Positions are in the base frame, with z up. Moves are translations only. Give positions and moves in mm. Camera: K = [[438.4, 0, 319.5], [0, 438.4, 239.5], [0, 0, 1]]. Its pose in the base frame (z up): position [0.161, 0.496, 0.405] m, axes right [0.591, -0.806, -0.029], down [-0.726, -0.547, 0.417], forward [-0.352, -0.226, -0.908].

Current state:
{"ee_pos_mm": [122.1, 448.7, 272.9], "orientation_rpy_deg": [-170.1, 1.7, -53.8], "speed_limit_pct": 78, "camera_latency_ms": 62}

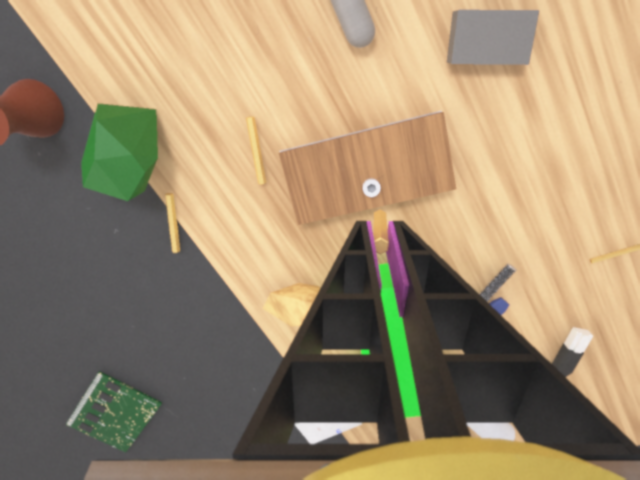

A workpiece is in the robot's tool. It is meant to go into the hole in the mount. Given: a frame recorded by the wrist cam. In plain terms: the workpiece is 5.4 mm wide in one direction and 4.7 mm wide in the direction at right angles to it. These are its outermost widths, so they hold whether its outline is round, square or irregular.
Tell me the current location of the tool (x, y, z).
[122.1, 448.7, 272.9]
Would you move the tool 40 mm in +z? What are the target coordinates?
[122.1, 448.7, 312.9]
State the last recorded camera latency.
62 ms
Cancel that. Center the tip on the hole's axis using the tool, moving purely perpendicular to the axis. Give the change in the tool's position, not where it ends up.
[-2.9, -3.7, 0.7]
